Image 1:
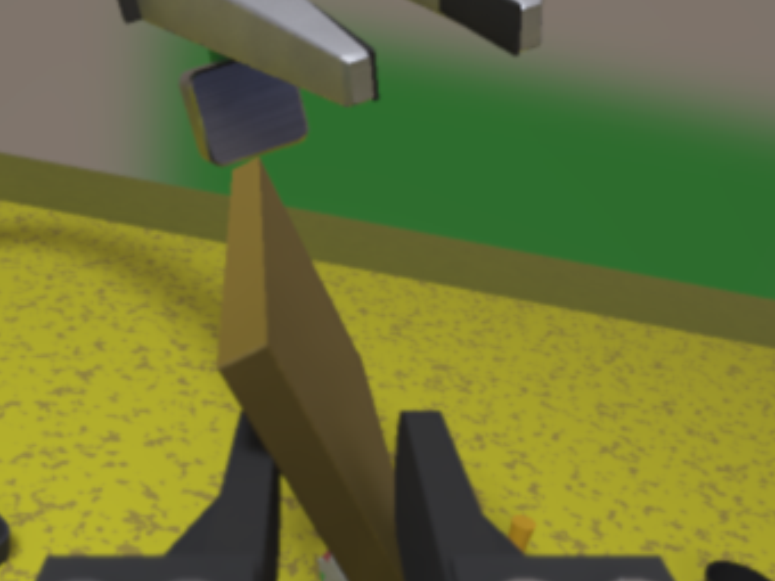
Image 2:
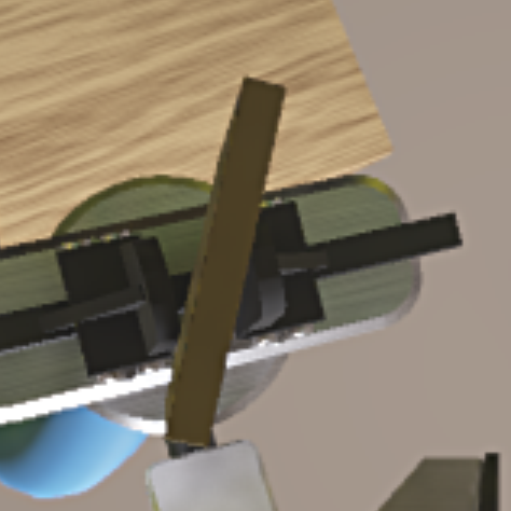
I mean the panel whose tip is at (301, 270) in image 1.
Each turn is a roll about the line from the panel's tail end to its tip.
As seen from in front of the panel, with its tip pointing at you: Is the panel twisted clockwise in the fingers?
yes

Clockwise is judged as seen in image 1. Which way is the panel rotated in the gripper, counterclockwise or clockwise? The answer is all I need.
counterclockwise

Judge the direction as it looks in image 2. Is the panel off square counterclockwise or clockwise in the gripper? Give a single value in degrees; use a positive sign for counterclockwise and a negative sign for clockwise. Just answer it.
-26
